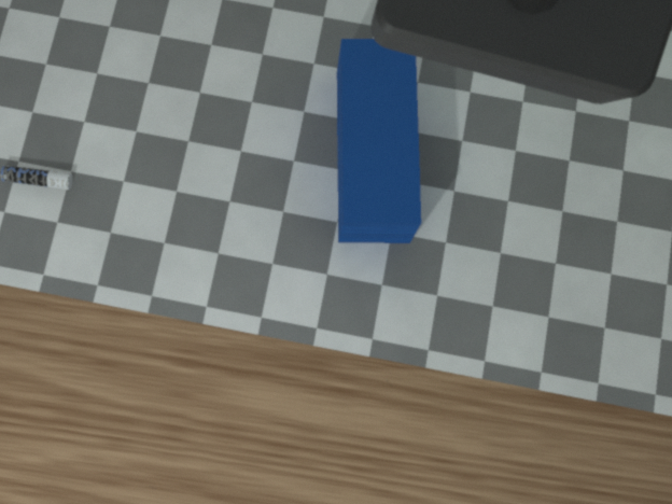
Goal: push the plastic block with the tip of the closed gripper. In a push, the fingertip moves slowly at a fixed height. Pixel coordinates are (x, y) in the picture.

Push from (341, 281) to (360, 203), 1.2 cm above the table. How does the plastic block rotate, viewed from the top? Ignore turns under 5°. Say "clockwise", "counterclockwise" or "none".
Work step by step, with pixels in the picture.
In the picture, it goes mostly up.
The center of mass is at (376, 142). Projected to the push's height, it's at (374, 148).
The push's line passes through the center of mass.
Pushing up, through the center of mass, slides it with almost no turn.
Answer: none
